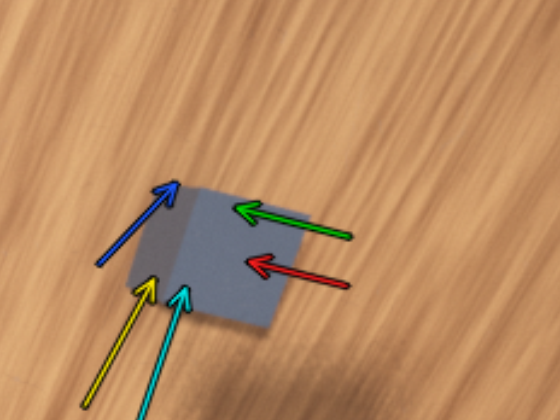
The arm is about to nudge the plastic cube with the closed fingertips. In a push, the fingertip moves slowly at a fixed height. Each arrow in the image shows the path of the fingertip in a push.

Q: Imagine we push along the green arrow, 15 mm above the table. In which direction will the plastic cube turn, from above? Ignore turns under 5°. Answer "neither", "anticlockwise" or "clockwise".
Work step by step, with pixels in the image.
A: The push goes from [349, 236] to [237, 208].
In the image, it goes mostly left.
The center of mass is at [210, 253].
The push's line passes above the center of mass.
Pushing left, above the center of mass, turns it counterclockwise.
Answer: anticlockwise
